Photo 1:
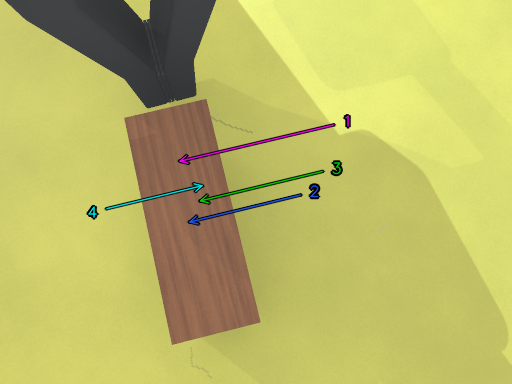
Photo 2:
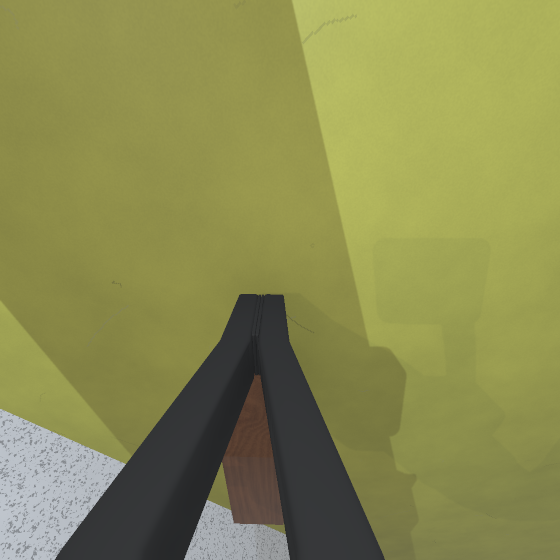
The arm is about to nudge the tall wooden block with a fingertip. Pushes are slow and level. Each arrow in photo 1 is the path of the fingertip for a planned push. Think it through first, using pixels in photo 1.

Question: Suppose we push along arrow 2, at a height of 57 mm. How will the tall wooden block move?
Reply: Center of mass: [200, 230]
Path: [300, 194] to [189, 221]
The push is 57 mm up, and the edge of the base is 13 mm past the center of mass.
Tipping takes table friction over about 0.2, and most tables have more.
Answer: It starts to tip over.
